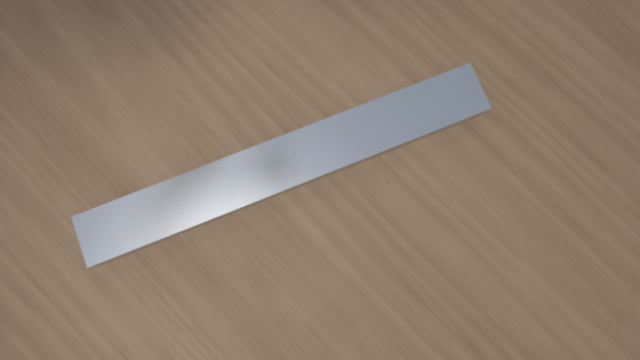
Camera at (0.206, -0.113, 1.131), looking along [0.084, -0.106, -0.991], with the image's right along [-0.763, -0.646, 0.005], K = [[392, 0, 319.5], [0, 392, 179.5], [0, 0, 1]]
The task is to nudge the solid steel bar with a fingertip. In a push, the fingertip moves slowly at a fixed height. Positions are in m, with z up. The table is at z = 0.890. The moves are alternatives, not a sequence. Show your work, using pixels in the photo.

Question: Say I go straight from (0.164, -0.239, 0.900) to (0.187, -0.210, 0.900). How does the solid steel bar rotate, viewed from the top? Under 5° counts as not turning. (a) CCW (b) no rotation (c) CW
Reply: Center of mass: (286, 163)
Path: (504, 117) to (445, 129)
The line of the push goes through the center of mass.
That leaves almost no lever to turn it.
Answer: b

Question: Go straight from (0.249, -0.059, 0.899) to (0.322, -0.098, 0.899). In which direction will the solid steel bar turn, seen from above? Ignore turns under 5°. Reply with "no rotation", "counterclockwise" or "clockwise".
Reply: Center of mass: (286, 163)
Path: (201, 255) to (156, 127)
Looking along the push, its line passes 0.065 m left of the center of mass.
Pushing on the left turns it clockwise.
Answer: clockwise

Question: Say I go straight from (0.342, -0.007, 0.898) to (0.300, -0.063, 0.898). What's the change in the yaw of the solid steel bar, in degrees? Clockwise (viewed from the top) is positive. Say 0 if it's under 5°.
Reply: Center of mass: (286, 163)
Path: (25, 220) to (143, 194)
The line of the push goes through the center of mass.
That leaves almost no lever to turn it.
Answer: 0
